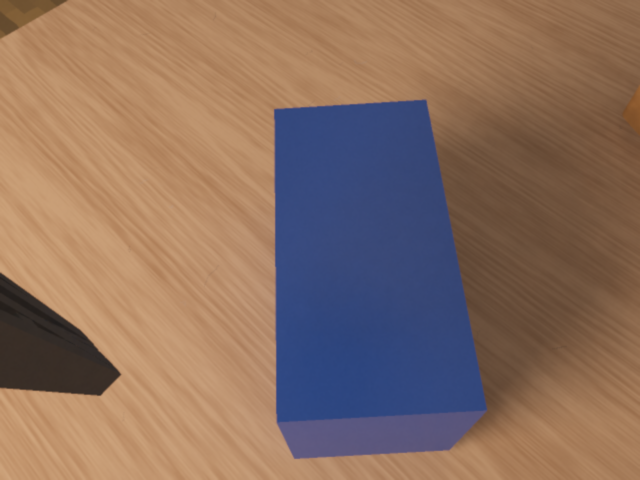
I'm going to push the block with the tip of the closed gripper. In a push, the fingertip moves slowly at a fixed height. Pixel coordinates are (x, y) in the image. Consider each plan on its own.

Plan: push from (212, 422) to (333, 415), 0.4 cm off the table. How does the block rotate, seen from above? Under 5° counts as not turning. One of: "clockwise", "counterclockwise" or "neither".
counterclockwise

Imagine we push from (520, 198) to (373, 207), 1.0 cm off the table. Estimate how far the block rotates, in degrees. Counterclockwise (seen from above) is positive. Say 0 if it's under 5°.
25

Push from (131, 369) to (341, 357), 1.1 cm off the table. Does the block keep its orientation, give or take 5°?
No.

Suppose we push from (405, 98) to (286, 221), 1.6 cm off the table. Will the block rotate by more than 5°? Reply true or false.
true

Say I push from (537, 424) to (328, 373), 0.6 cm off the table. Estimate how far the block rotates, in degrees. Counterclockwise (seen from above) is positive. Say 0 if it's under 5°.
-45

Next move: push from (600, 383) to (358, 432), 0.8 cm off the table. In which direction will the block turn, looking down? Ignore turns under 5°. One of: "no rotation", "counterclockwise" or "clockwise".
clockwise

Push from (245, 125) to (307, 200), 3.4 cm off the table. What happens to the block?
It slides, and turns clockwise by about 15° (seen from above).

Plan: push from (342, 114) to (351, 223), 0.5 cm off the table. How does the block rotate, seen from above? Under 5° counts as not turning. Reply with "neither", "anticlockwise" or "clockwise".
neither

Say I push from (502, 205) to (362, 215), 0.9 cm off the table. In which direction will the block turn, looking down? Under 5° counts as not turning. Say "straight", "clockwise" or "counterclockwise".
counterclockwise
